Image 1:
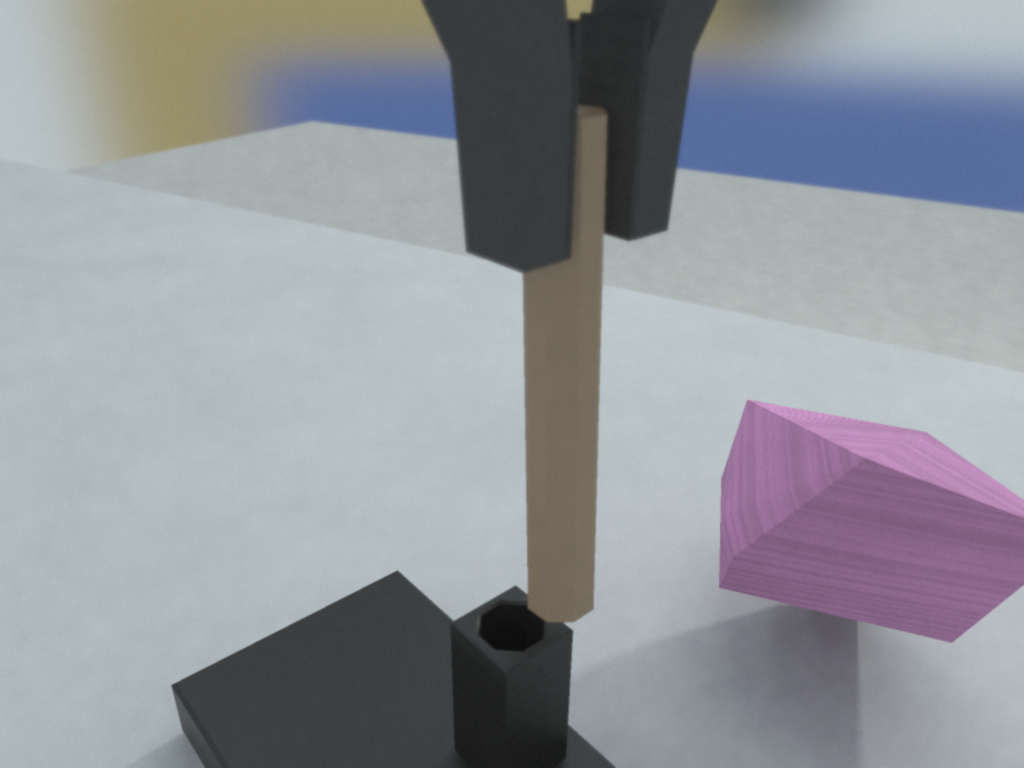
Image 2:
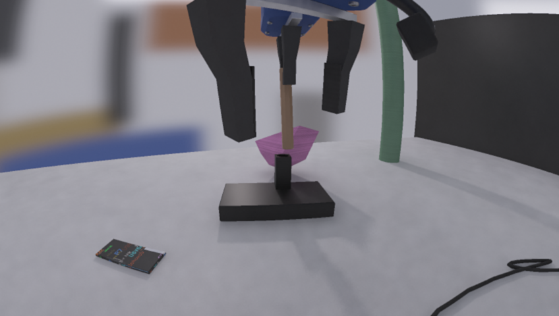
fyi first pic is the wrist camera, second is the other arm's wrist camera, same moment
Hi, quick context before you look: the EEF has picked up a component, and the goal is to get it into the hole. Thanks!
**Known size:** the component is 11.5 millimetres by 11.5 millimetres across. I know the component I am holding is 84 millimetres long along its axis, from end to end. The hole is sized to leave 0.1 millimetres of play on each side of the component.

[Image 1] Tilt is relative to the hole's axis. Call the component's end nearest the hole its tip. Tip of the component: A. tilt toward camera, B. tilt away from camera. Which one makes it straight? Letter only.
B
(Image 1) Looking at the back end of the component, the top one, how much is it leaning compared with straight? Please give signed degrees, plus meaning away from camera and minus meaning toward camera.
+2°
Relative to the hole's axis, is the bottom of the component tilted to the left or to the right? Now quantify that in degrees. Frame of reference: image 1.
2 deg right
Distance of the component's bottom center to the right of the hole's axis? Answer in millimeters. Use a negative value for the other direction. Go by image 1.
9
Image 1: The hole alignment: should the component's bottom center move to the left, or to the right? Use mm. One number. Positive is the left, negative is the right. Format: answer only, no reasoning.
9
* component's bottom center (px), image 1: (560, 601)
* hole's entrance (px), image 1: (511, 624)
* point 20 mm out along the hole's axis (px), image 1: (512, 536)
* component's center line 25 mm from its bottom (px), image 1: (561, 481)
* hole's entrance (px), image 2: (282, 155)
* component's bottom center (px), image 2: (287, 148)
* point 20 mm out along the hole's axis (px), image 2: (283, 136)
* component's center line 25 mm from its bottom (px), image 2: (287, 124)
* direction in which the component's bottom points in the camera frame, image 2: [0.04, 0.97, 0.25]
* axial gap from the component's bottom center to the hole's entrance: 6 mm
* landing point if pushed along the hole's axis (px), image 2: (287, 154)
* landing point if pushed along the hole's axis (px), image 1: (559, 626)
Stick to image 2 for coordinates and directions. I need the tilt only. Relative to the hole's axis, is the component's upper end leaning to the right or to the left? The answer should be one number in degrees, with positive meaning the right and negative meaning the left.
-3
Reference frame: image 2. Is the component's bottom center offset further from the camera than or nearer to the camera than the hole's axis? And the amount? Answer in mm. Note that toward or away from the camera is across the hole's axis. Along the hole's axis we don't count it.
7 mm further
